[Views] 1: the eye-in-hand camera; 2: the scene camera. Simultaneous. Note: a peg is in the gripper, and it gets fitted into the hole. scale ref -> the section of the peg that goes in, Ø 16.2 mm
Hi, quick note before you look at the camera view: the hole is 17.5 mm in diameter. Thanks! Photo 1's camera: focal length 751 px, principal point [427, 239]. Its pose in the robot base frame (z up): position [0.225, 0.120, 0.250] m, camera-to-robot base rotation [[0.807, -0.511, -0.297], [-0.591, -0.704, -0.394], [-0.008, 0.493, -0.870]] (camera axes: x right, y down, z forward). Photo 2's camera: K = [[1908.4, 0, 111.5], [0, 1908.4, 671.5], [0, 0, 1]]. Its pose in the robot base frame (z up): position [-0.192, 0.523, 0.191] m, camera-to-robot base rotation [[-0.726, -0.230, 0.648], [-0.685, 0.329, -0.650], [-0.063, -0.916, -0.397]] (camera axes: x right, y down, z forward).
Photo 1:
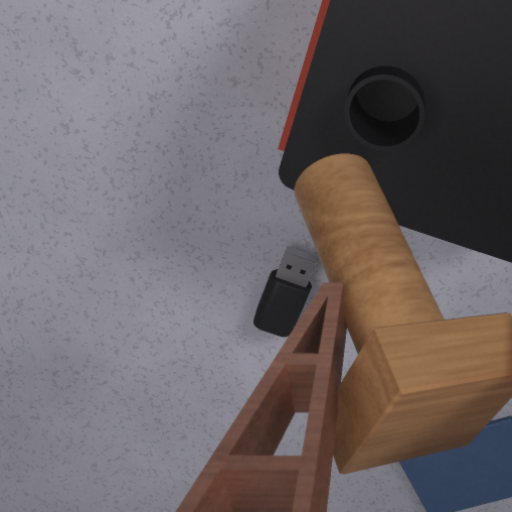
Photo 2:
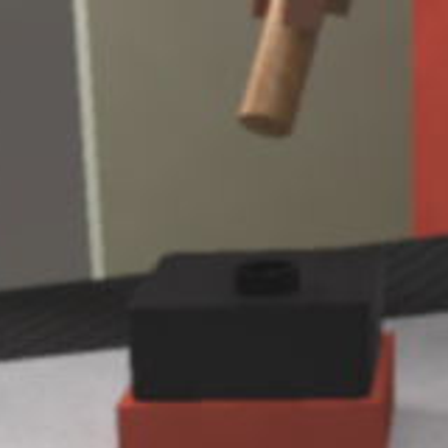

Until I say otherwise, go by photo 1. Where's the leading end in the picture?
[333, 182]
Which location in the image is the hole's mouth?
[384, 113]
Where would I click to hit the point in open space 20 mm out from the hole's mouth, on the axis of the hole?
[379, 144]
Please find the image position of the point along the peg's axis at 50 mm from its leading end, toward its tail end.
[429, 400]
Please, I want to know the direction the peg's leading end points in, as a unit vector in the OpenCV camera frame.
[-0.38, -0.76, 0.53]
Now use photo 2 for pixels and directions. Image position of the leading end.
[264, 125]
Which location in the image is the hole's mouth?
[265, 266]
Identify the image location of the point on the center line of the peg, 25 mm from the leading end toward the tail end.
[287, 45]
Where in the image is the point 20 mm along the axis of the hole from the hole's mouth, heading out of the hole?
[263, 199]
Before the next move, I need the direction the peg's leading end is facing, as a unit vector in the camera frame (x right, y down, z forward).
[-0.27, 0.96, -0.08]
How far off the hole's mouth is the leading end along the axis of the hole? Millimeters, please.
42 mm
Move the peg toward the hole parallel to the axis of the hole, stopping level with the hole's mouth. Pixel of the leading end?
[269, 271]
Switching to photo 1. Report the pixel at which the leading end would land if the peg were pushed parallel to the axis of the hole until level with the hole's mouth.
[353, 110]
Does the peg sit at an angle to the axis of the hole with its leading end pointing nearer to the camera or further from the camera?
Nearer
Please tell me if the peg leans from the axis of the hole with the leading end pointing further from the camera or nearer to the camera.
Nearer
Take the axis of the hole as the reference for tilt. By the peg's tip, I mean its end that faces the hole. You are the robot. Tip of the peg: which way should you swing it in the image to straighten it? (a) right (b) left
a
